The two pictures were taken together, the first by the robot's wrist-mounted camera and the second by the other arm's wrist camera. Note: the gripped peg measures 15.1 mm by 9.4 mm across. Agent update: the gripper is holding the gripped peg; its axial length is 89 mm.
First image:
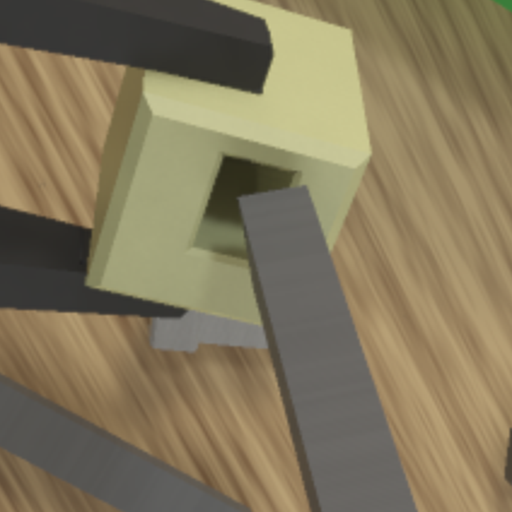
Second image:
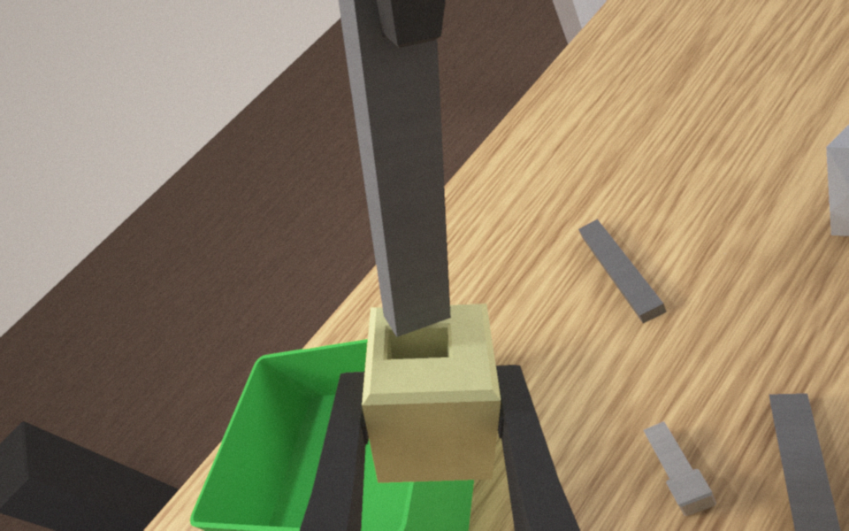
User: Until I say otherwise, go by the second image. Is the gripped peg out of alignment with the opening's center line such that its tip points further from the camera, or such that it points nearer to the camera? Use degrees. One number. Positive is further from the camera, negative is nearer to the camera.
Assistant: -7
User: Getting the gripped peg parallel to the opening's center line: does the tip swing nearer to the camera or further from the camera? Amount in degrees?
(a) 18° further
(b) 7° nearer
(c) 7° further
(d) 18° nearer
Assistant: c
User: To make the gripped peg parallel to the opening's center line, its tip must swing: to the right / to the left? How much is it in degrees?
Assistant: 1° left
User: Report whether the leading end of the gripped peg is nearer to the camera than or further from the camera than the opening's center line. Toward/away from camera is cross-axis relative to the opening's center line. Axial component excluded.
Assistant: further
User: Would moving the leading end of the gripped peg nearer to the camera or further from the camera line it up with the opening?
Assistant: nearer
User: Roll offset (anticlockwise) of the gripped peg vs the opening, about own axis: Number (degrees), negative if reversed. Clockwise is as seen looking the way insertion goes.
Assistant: 24
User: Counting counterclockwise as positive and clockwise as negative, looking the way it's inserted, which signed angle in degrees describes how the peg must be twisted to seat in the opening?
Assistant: -24°
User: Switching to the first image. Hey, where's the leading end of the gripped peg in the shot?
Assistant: [279, 236]
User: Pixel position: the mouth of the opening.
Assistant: [242, 213]
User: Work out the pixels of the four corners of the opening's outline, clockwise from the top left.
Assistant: [223, 157], [295, 176], [260, 267], [191, 250]
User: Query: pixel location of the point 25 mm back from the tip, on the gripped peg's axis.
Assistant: [312, 349]
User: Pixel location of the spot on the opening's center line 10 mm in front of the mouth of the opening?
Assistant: [243, 254]
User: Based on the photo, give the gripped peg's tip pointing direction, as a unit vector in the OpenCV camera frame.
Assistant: [-0.24, -0.60, 0.76]
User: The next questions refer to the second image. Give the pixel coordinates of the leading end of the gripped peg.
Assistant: [416, 317]
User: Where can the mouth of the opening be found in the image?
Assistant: [418, 340]
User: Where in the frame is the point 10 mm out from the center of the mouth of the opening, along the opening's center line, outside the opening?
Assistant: [416, 314]
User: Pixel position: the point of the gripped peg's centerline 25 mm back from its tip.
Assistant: [408, 234]
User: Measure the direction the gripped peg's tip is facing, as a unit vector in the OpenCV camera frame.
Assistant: [0.06, 0.82, 0.56]
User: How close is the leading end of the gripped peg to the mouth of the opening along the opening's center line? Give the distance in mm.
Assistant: 4 mm
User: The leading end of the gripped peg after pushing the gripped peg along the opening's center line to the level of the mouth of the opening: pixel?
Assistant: [417, 326]
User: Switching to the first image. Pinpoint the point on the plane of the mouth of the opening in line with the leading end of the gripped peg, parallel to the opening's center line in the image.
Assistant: [278, 222]
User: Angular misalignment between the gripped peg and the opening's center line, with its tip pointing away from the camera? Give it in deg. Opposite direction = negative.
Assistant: -1
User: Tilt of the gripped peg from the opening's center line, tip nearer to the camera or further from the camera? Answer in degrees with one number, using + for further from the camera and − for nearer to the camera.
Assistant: -1
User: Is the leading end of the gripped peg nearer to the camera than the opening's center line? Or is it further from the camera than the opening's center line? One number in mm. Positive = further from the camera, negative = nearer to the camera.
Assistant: 2
